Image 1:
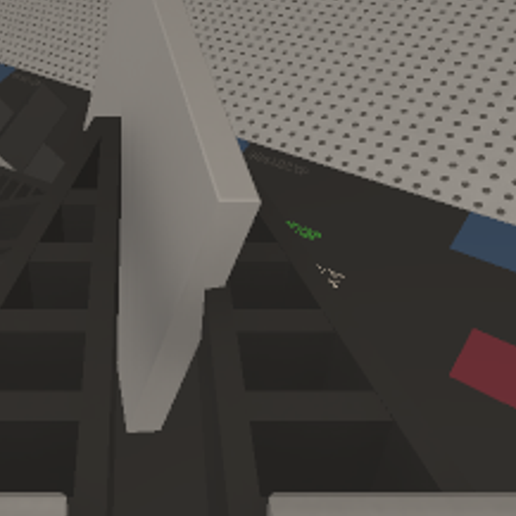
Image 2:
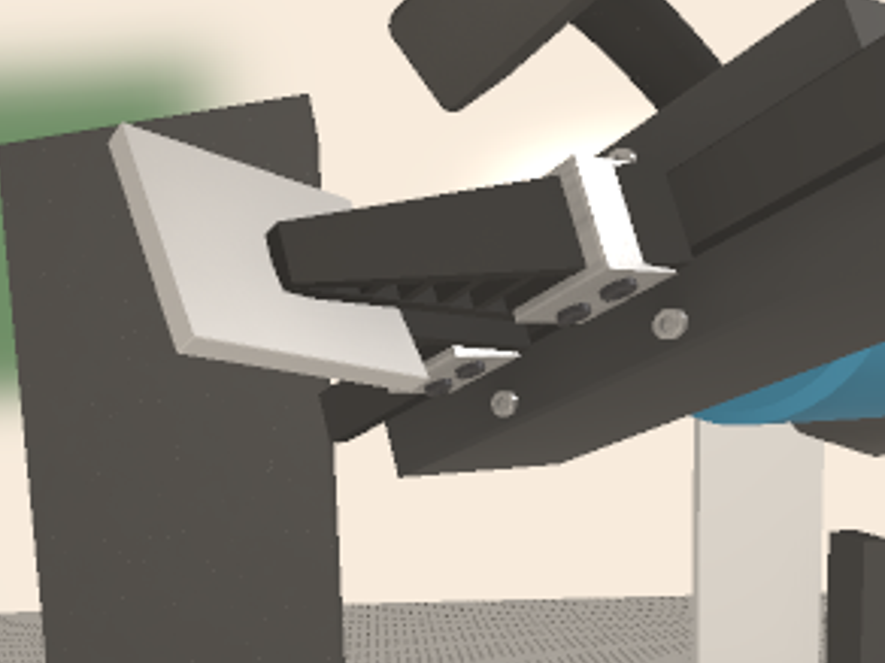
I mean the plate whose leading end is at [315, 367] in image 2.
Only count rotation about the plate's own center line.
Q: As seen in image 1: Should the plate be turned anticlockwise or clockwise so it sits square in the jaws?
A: clockwise
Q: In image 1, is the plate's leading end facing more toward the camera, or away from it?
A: away
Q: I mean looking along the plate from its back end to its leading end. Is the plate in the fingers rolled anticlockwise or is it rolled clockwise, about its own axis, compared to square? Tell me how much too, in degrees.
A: 9 degrees anticlockwise
